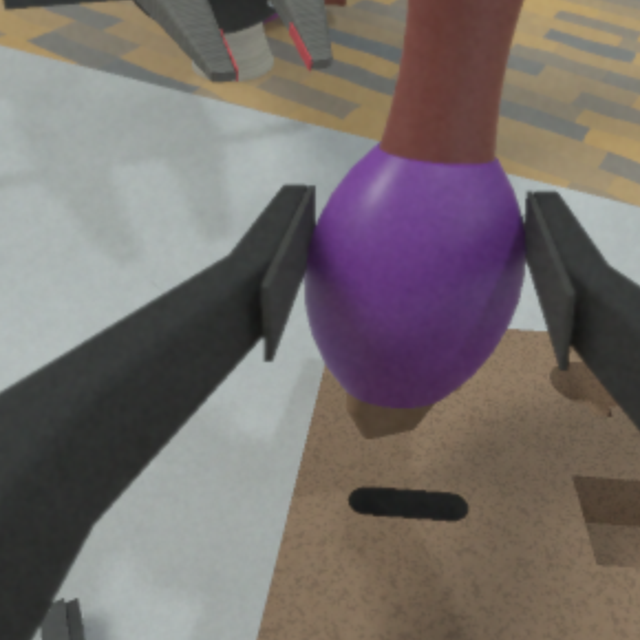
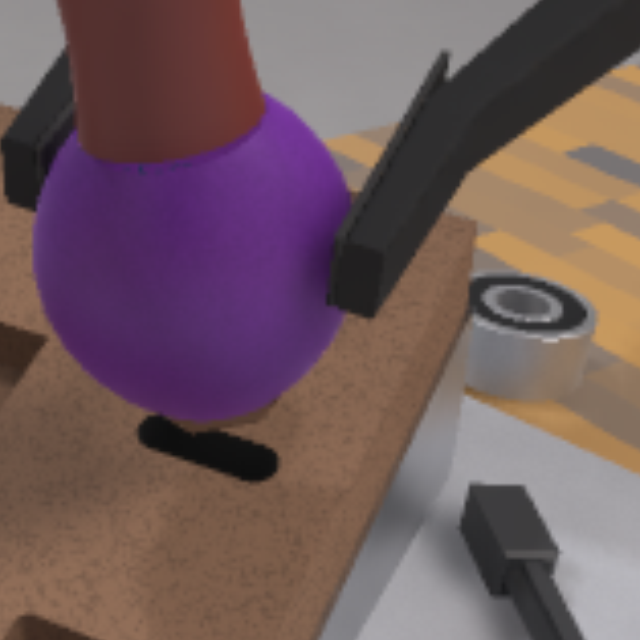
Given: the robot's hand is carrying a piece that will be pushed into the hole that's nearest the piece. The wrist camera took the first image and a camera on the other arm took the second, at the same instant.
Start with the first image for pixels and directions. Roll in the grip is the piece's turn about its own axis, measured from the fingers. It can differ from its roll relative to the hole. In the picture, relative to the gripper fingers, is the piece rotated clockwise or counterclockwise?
It's rotated counterclockwise.
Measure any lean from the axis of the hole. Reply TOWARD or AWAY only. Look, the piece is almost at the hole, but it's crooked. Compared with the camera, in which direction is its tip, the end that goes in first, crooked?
TOWARD
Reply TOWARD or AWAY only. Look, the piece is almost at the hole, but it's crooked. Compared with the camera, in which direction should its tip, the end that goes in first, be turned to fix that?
AWAY
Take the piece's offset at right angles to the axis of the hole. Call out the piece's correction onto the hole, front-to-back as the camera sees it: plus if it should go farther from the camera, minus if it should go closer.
-3.6 mm
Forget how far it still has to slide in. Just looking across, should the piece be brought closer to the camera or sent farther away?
closer
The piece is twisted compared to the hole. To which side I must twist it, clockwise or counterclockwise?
Clockwise
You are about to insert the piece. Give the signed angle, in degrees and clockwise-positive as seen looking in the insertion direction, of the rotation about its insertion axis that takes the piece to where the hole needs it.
+31.0°
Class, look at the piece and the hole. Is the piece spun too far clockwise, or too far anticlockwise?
anticlockwise
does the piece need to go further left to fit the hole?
no
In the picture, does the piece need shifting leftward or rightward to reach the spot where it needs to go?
It needs shifting rightward.
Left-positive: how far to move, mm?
-4.8 mm
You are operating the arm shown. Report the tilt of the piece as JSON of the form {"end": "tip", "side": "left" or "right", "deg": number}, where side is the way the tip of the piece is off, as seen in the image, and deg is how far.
{"end": "tip", "side": "left", "deg": 5.0}
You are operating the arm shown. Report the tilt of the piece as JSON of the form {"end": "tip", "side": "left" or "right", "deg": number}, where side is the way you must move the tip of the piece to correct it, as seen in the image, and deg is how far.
{"end": "tip", "side": "right", "deg": 5.0}
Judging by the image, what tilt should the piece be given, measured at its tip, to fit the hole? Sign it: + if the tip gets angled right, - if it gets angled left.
5.0°
